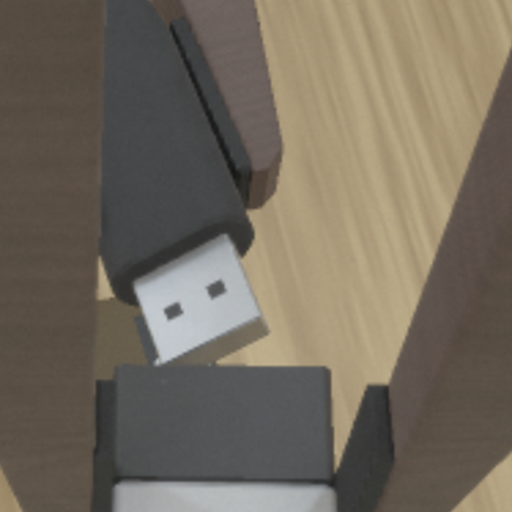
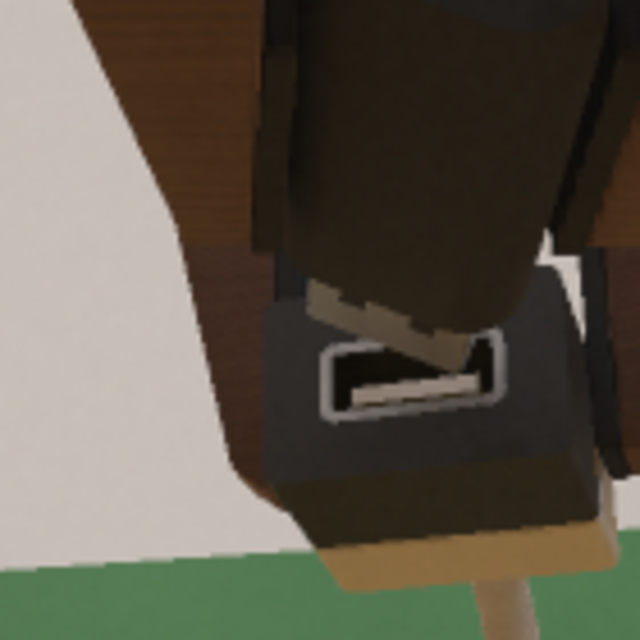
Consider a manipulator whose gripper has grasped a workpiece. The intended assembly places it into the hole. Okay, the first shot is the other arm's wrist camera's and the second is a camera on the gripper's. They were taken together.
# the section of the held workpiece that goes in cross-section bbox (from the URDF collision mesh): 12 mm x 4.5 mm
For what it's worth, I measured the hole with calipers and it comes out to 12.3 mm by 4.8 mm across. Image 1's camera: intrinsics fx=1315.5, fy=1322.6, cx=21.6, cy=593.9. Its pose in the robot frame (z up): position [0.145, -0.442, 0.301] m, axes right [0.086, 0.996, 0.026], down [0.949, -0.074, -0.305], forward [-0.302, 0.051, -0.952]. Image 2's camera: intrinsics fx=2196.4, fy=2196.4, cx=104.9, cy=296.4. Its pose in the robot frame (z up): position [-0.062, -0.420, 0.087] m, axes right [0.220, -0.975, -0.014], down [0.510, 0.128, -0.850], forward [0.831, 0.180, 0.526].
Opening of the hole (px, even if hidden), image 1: [215, 400]
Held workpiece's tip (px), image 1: [216, 350]
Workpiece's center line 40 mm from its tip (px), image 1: [114, 87]
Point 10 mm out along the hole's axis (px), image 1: [214, 321]
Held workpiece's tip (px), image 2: [393, 320]
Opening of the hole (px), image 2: [411, 373]
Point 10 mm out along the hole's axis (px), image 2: [379, 312]
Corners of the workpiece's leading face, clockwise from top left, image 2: [329, 265], [482, 325], [459, 377], [305, 316]
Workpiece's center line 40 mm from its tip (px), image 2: [443, 29]
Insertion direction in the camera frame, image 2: [0.34, 0.46, 0.82]
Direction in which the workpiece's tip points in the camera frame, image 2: [0.05, 0.42, 0.91]
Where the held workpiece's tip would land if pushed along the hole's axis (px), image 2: [409, 352]
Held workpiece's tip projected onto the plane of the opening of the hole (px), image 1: [217, 392]
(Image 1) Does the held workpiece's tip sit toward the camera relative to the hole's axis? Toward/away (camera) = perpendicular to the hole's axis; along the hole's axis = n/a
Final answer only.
Yes
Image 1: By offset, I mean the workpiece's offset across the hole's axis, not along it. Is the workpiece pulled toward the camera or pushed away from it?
pulled
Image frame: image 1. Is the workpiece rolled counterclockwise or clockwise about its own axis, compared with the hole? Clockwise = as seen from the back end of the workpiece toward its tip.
Clockwise
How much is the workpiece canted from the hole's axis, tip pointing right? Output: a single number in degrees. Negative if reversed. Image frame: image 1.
17
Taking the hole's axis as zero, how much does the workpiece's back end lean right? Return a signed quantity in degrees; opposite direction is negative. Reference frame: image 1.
-17
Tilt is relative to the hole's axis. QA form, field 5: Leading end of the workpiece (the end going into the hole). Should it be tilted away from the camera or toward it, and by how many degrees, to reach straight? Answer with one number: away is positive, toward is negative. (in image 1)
2°
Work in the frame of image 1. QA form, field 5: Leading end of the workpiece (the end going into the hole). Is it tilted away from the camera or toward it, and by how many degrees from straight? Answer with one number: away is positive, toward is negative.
-2°
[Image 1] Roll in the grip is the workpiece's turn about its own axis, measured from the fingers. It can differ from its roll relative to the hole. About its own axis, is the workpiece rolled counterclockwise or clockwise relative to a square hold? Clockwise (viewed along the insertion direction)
Clockwise
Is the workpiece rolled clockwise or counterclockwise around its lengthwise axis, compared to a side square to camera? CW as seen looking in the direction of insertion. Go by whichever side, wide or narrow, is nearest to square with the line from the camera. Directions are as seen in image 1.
Clockwise
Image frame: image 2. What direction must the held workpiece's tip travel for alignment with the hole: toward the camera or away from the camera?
Toward
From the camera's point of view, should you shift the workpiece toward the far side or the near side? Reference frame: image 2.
The near side
